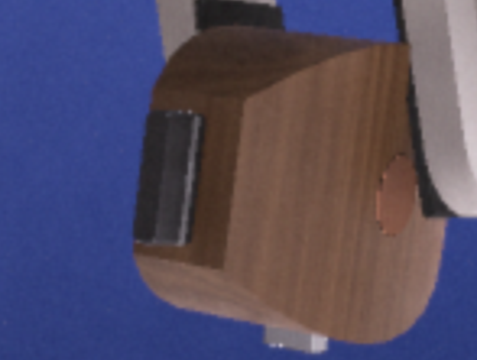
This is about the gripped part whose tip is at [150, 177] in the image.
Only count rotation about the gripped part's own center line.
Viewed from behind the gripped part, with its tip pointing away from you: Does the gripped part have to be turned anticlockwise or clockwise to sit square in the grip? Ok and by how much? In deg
Clockwise, 18°
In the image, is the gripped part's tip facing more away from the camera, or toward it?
Toward
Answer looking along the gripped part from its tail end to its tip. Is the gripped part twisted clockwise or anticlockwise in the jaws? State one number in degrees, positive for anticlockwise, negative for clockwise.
18
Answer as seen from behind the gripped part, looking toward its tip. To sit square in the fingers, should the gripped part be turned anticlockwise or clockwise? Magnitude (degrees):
Clockwise, 18°
